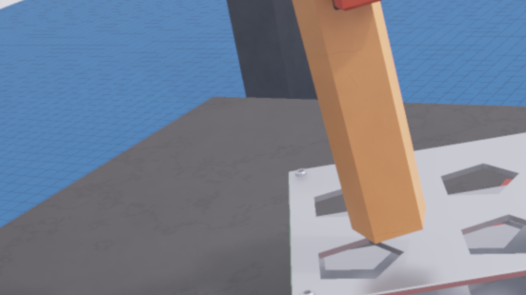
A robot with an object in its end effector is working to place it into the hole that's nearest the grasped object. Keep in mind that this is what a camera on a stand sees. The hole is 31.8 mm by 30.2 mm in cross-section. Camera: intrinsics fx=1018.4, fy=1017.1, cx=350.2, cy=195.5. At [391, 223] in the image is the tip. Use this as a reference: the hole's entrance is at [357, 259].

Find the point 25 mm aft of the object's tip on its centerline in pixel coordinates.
[376, 157]
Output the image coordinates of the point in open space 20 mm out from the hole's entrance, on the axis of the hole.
[348, 208]
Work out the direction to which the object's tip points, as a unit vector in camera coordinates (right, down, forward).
[0.23, 0.89, 0.40]
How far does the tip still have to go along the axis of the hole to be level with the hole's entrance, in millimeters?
12.3 mm
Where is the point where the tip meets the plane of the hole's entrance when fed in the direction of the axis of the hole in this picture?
[396, 254]
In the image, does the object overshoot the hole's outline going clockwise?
No.
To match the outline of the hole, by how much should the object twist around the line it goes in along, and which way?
Clockwise, 25°.
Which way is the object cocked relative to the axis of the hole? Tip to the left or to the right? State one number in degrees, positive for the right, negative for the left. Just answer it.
+5
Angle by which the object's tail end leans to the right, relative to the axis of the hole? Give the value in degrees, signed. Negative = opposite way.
-5
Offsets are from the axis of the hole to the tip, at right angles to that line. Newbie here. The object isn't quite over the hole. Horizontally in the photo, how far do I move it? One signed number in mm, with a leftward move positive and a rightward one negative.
+13.8 mm
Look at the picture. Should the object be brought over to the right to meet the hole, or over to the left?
left
